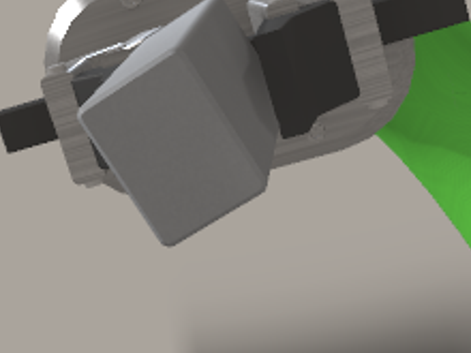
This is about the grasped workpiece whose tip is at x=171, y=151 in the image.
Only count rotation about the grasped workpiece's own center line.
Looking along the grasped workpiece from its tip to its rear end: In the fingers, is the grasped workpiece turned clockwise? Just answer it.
No
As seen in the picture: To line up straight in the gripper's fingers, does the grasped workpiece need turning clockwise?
Yes
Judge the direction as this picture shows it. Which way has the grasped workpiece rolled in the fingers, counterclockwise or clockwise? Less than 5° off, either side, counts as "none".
Counterclockwise
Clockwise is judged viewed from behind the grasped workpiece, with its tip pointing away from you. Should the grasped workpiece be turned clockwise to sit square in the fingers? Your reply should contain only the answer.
No
